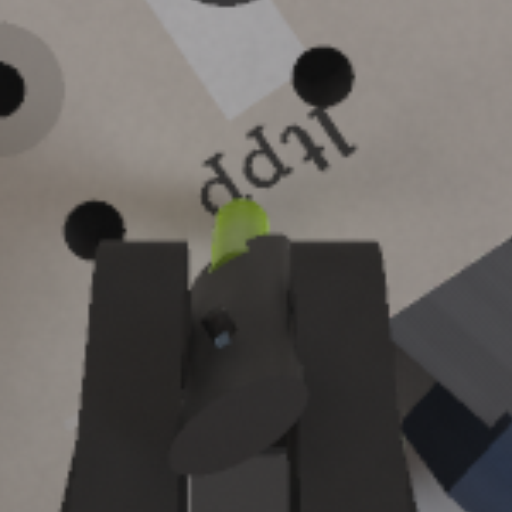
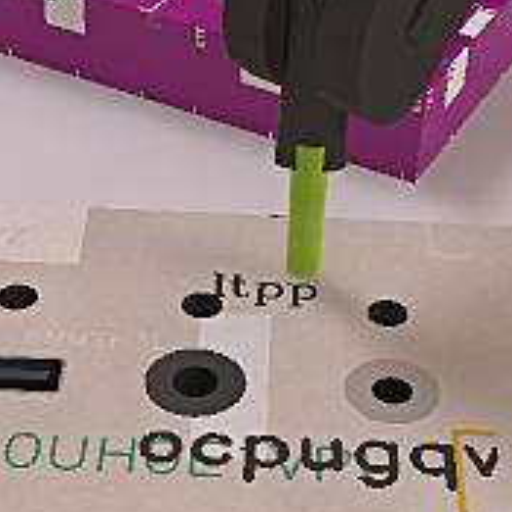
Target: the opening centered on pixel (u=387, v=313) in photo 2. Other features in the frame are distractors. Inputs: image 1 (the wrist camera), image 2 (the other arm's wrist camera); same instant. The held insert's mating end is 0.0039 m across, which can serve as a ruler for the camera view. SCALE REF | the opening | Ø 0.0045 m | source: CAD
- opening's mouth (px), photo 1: [94, 231]
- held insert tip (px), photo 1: [241, 225]
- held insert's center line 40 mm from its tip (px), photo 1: [238, 402]
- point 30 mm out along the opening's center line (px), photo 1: [49, 355]
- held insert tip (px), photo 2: [302, 268]
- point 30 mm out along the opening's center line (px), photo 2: [420, 57]
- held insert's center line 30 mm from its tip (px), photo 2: [320, 12]
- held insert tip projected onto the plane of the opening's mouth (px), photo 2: [302, 278]
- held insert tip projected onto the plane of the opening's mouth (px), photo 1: [241, 221]
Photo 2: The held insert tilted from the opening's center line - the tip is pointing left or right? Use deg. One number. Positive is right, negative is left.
0
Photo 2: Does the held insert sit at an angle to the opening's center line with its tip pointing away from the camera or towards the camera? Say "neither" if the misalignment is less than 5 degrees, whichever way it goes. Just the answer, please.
neither
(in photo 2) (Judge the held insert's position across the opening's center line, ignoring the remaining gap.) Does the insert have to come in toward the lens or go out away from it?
in
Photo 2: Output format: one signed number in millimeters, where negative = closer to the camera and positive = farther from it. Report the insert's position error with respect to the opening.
4.7
